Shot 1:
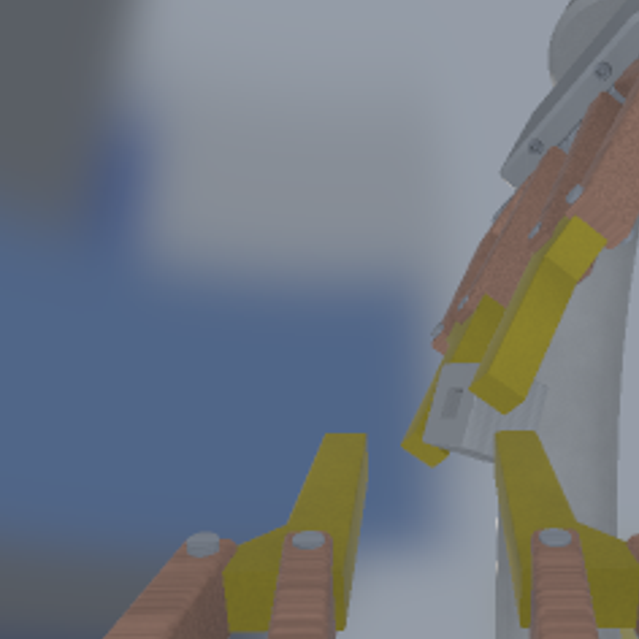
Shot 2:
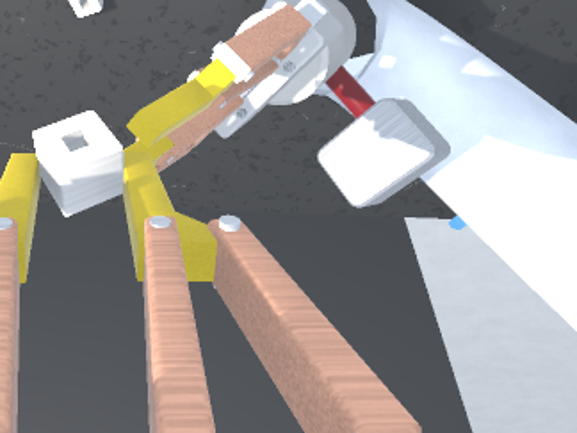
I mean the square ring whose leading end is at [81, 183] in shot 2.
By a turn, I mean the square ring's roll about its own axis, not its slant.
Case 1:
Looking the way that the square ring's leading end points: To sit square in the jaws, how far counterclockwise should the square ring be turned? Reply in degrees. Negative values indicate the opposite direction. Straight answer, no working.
-25
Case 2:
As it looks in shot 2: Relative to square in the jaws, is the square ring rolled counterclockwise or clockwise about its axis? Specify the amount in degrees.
Counterclockwise, 25 degrees
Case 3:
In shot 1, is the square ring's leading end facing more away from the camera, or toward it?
Toward
